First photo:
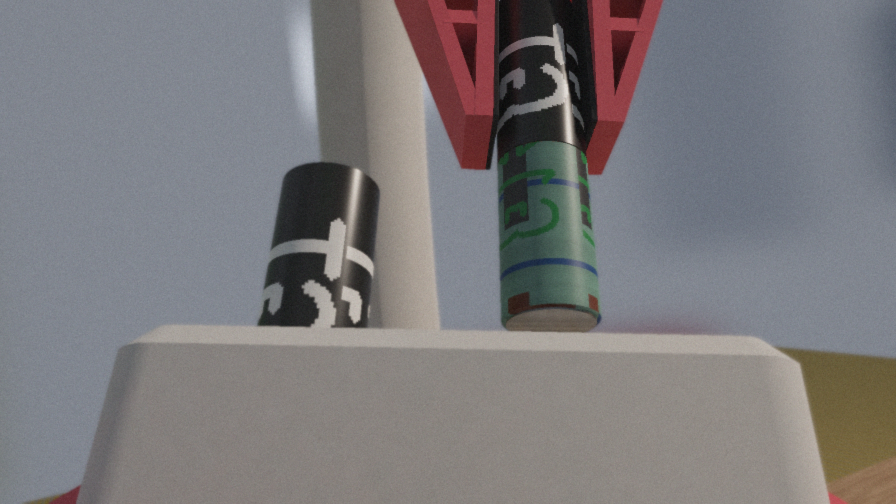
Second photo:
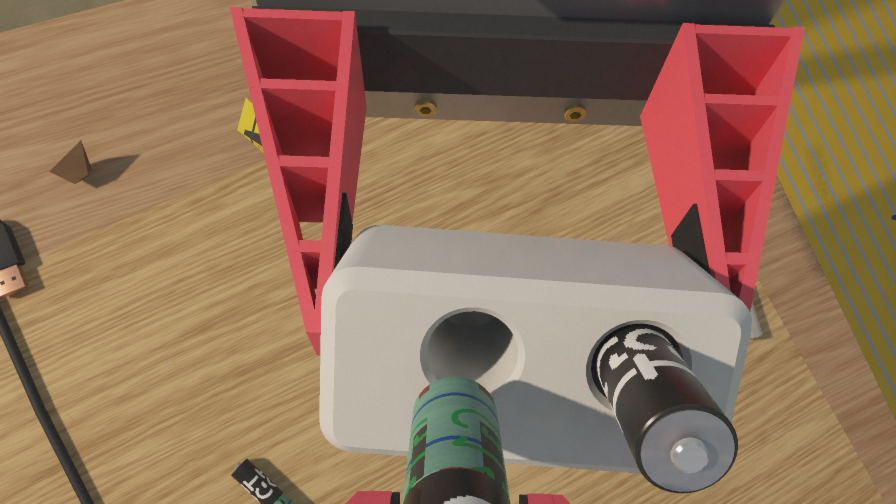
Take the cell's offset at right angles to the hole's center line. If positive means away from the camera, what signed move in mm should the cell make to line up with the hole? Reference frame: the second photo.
-5 mm
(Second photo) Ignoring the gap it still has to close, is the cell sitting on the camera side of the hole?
No
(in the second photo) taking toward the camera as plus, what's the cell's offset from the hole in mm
-5 mm
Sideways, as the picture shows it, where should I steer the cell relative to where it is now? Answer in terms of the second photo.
Further right
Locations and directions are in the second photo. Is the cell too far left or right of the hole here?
left
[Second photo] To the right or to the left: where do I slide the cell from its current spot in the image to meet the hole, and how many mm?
To the right, 2 mm
